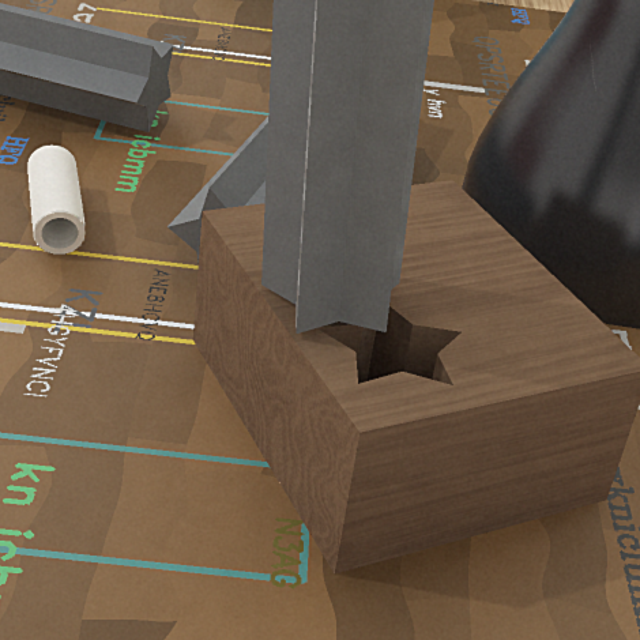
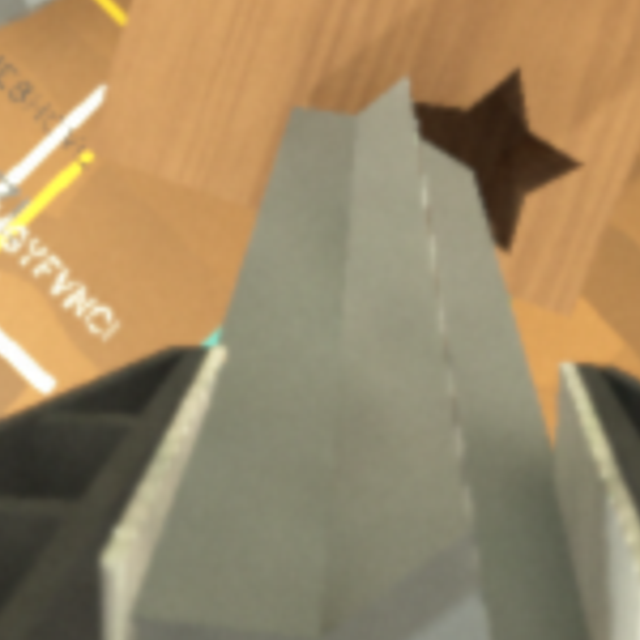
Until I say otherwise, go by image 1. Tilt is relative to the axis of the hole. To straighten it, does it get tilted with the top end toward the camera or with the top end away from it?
Top away

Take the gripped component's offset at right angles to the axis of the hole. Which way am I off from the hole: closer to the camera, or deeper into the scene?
Deeper into the scene.

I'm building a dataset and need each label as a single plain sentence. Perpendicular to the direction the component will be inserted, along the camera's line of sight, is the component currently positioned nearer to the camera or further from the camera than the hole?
It is positioned further from the camera.

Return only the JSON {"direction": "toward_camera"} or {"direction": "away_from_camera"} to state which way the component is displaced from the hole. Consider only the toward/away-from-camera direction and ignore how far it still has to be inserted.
{"direction": "away_from_camera"}

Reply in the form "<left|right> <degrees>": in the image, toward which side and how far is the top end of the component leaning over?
left 3

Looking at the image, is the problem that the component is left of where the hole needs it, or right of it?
It's left of it.
